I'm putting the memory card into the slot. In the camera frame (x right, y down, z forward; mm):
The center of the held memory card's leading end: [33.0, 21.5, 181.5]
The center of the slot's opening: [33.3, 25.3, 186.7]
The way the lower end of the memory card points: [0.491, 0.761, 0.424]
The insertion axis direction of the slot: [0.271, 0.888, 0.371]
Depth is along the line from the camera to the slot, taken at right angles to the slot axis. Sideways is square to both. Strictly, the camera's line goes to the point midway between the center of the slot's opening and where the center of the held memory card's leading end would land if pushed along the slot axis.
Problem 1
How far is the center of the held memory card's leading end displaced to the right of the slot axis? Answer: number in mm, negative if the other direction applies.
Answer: 1.3

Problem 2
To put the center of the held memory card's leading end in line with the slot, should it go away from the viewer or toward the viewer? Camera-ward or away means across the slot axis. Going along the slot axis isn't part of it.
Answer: Away

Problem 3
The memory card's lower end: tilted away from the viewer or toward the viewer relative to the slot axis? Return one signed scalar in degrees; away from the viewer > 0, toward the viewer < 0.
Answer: 6

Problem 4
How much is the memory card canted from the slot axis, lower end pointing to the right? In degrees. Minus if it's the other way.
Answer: 14
